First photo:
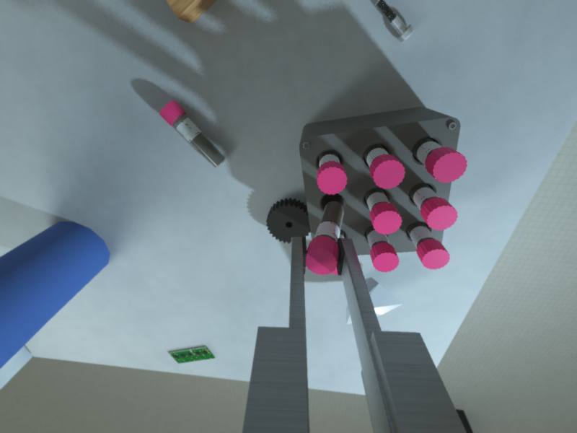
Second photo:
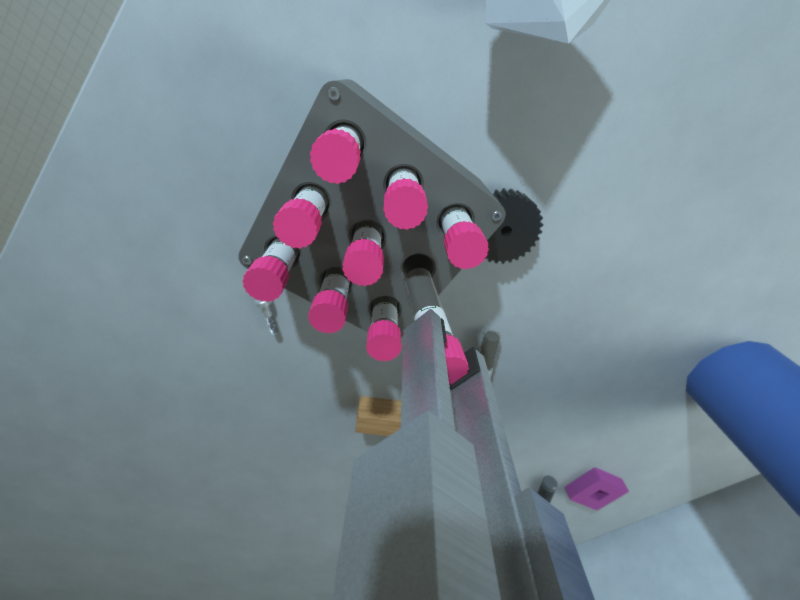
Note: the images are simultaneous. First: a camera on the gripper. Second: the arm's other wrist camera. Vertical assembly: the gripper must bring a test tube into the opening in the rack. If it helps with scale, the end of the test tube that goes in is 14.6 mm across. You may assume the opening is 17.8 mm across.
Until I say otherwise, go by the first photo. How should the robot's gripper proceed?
Swing the test tube's tail end 10° to the right and 2° further from the camera, pivoting on its leading end. Then guide it straight in.
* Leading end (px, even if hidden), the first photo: (334, 209)
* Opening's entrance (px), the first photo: (332, 203)
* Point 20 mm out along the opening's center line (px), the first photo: (334, 215)
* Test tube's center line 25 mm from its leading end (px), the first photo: (330, 226)
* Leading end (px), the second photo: (417, 278)
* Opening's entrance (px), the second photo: (417, 269)
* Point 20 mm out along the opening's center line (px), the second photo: (420, 286)
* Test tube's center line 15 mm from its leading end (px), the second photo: (422, 295)
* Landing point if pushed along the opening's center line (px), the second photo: (416, 268)
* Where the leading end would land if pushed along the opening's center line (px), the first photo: (333, 202)
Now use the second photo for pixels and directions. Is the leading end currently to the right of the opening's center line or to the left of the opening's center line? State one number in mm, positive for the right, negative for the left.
-1
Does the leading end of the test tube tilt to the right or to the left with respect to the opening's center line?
Left
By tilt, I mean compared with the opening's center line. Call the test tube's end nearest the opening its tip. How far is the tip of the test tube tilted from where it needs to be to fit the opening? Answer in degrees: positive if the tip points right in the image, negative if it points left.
-6°
